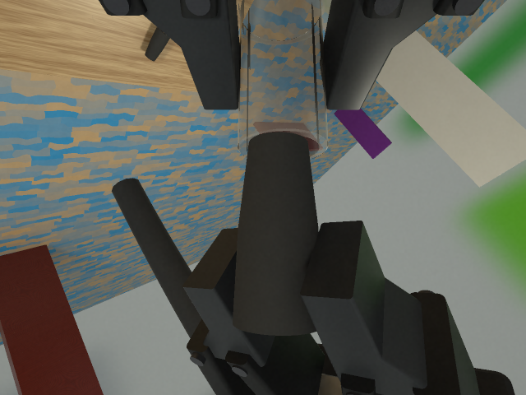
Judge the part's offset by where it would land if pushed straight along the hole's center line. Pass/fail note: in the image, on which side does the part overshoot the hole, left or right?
Left

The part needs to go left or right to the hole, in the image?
Right

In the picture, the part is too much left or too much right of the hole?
Too much left

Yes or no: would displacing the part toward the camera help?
No

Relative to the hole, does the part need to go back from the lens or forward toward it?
Back from the lens, 5 mm.

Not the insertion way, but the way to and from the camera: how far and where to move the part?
5 mm farther from the camera
